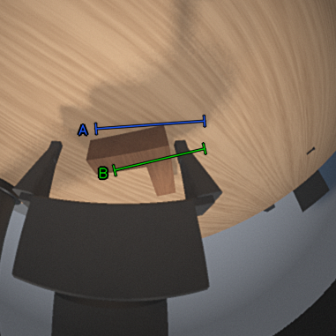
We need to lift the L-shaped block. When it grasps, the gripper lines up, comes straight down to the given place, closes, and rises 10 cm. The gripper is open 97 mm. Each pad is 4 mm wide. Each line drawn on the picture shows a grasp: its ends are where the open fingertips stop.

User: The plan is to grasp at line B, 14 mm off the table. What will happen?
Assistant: It's held firmly, and lifts cleanly.
